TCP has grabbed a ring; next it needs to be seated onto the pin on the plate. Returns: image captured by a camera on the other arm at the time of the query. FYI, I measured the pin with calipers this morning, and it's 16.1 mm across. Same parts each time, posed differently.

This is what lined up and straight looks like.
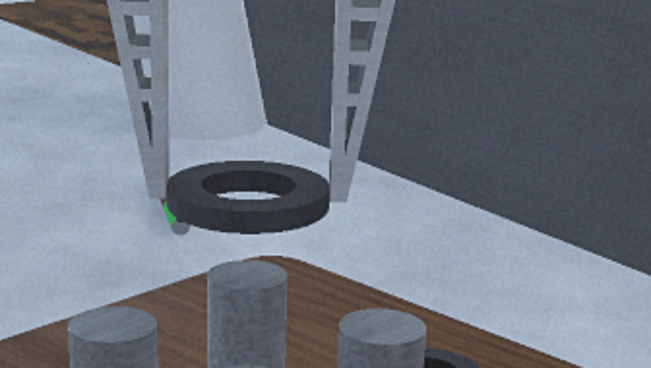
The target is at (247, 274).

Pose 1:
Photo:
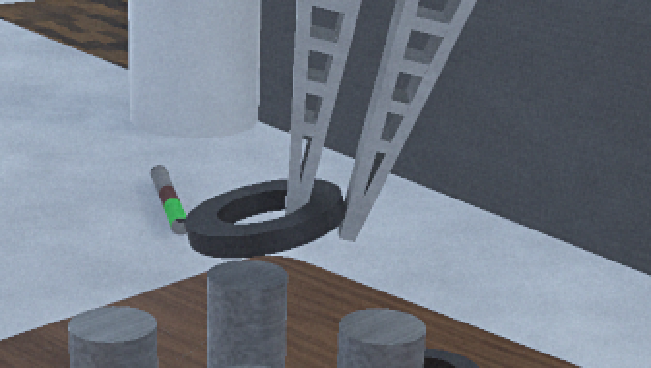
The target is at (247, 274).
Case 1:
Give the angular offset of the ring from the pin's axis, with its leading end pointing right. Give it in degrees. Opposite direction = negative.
12

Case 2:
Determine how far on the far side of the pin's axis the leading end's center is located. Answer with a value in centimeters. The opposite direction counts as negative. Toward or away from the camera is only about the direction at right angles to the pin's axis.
0.24
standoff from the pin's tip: 0.92 cm

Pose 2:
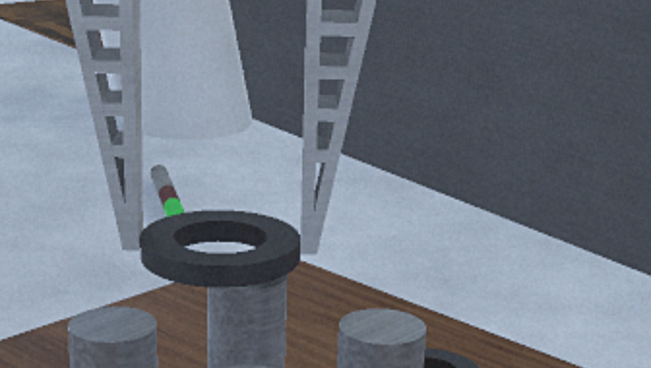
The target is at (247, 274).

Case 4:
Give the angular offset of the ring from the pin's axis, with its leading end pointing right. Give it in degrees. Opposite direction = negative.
0

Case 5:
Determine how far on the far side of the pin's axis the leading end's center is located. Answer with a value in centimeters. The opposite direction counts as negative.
0.04
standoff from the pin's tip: 0.34 cm

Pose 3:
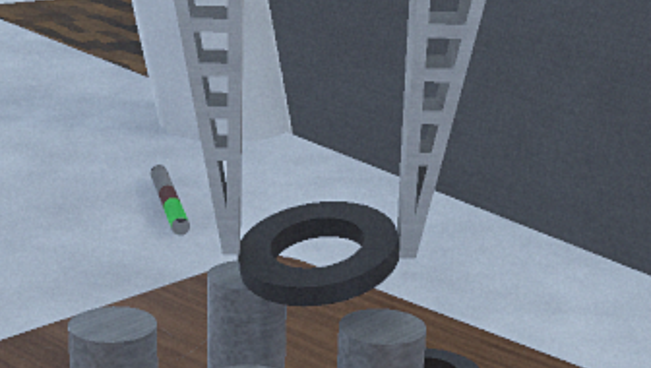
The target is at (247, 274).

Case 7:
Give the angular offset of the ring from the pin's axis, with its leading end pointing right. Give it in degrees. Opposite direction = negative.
9

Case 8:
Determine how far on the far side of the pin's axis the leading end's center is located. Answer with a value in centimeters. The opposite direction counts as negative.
-0.21
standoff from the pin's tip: 0.40 cm

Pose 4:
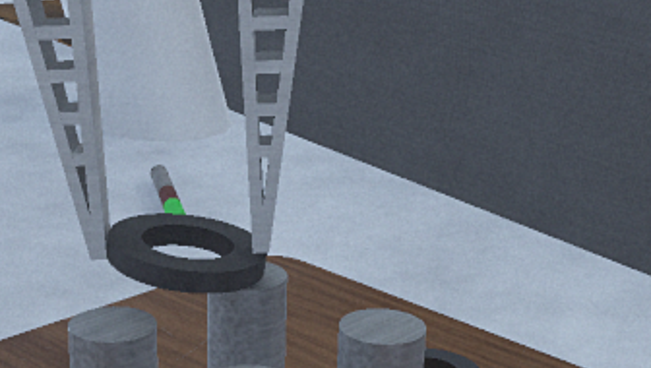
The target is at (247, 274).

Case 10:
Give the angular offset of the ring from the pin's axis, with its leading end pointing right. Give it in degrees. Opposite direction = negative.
-7

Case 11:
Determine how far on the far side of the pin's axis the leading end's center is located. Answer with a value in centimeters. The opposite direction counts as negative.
0.13
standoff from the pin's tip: 0.20 cm

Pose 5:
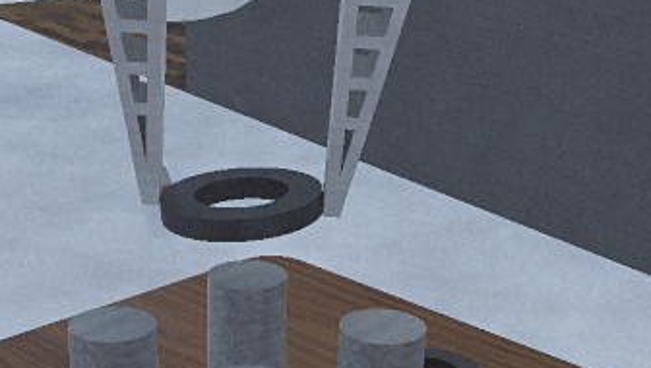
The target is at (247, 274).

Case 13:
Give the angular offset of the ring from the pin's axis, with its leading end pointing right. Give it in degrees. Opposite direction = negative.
5

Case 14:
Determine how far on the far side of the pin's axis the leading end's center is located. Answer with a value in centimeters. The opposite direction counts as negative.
-0.17
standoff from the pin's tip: 1.34 cm

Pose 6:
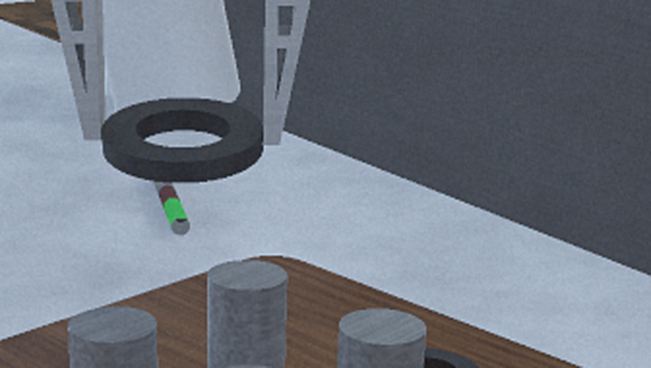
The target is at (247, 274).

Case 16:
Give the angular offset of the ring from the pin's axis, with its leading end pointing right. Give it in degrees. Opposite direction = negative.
1

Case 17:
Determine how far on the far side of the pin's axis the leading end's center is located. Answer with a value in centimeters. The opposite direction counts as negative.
0.79
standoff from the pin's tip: 2.36 cm

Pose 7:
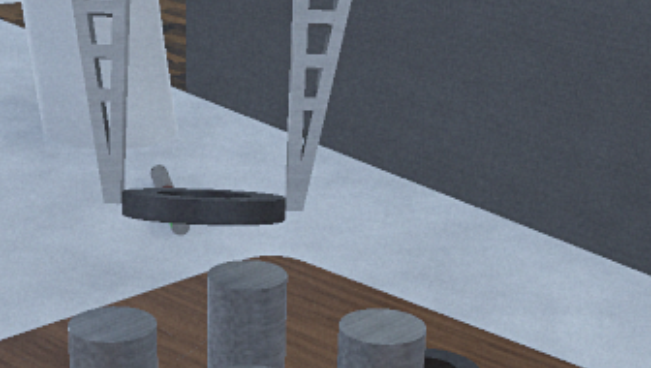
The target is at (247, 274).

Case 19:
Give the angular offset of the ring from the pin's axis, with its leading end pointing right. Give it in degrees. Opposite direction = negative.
-2

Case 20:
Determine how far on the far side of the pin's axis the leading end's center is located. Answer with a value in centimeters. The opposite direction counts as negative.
-0.24
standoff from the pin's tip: 1.29 cm
